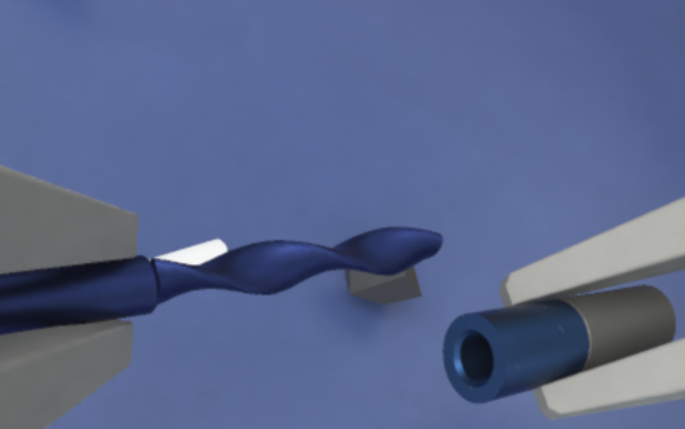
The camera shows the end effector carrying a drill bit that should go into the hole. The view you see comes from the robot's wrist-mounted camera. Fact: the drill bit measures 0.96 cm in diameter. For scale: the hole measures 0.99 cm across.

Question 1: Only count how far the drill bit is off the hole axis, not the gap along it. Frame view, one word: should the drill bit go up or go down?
down
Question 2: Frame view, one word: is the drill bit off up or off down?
up
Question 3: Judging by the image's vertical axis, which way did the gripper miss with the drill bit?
Up
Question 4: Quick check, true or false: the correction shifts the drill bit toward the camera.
True
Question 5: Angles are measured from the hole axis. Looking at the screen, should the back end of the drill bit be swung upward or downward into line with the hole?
upward
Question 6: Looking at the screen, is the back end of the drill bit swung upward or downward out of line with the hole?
downward
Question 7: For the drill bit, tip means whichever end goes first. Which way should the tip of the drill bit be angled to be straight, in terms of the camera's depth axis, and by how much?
Away from the camera, 6°
